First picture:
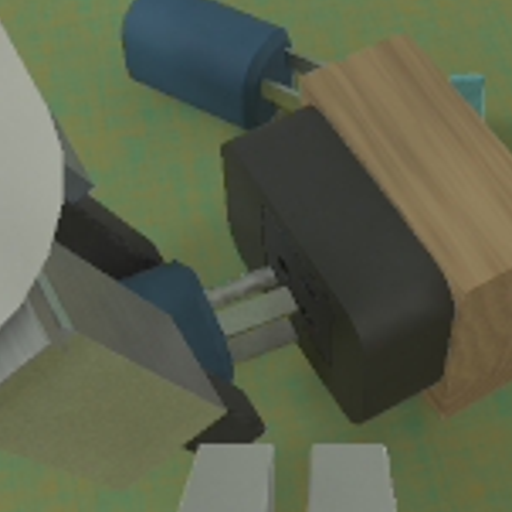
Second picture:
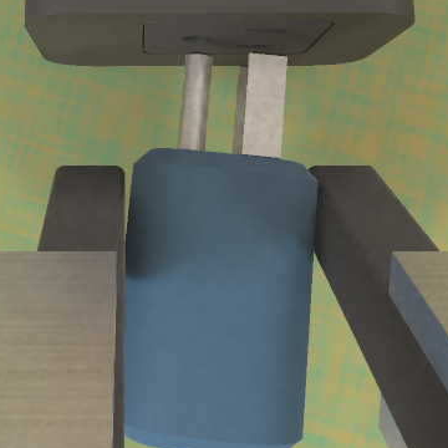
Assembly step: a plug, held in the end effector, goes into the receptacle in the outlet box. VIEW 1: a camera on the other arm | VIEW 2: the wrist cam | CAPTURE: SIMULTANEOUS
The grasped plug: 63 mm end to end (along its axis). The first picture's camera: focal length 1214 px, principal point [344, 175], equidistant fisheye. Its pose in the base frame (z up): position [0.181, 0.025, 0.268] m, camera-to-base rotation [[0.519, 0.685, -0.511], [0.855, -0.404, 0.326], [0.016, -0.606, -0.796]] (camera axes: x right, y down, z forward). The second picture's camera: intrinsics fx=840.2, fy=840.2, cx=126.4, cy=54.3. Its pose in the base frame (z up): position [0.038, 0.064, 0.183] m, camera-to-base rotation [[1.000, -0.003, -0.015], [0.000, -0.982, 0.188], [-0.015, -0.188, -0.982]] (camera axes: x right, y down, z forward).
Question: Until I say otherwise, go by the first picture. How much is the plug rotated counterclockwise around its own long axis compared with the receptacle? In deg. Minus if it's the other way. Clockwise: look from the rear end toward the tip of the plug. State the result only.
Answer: -1

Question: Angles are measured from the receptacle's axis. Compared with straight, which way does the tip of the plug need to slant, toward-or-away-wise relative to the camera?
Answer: Away from the camera

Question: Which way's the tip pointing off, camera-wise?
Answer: Toward the camera.

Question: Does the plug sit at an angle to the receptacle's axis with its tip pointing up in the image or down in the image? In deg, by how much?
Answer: down, 5 degrees

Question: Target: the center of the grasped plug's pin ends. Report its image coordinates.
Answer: [284, 294]

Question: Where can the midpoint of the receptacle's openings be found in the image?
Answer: [296, 287]

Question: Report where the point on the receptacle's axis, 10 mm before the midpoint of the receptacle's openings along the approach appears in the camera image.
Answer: [257, 307]

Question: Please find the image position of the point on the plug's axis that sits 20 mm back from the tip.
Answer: [201, 326]

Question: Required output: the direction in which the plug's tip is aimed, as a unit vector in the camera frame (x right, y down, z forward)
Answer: [0.90, -0.33, 0.27]

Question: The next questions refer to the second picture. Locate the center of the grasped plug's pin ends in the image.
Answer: [232, 57]

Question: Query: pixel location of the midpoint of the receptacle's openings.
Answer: [231, 39]

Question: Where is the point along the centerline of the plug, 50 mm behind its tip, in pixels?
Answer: [208, 355]

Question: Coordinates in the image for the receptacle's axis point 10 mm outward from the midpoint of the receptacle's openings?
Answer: [232, 95]

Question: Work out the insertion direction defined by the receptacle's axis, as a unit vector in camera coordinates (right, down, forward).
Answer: [0.00, -0.98, 0.19]

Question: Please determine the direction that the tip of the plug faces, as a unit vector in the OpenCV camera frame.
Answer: [0.10, -0.98, 0.19]

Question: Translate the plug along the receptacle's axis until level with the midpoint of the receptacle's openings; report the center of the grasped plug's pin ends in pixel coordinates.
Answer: [232, 39]

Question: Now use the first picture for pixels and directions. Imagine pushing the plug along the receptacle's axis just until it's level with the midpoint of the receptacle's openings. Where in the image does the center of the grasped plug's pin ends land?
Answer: [297, 288]
